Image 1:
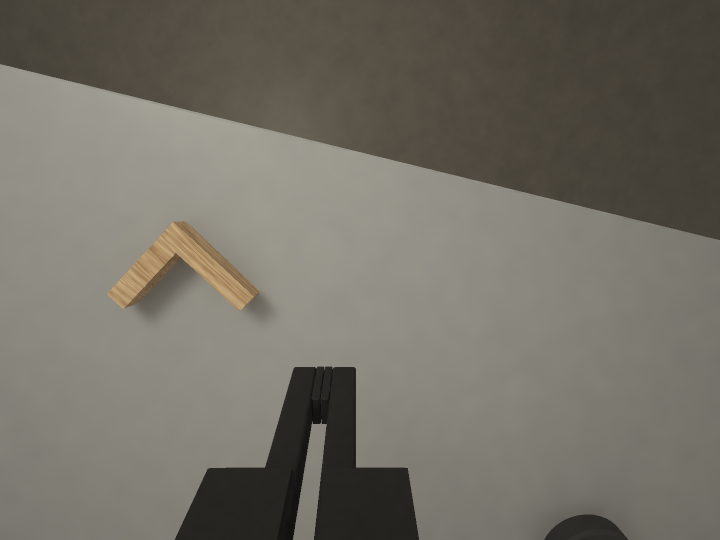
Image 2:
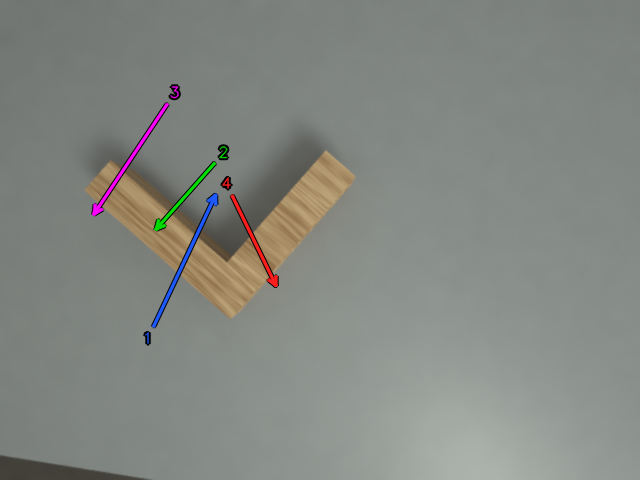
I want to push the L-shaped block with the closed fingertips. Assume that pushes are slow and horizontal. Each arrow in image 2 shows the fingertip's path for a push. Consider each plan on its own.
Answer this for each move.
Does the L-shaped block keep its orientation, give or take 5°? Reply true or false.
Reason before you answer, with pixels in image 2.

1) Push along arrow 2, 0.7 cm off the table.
Center of mass: (228, 231)
Path: (214, 163) to (156, 228)
Looking along the push, its line passes 2.9 cm right of the center of mass.
Pushing on the right turns it counterclockwise.
Answer: false

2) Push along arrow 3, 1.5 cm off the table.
Center of mass: (228, 231)
Path: (166, 104) to (94, 213)
Looking along the push, its line passes 5.7 cm right of the center of mass.
Pushing on the right turns it counterclockwise.
Answer: false
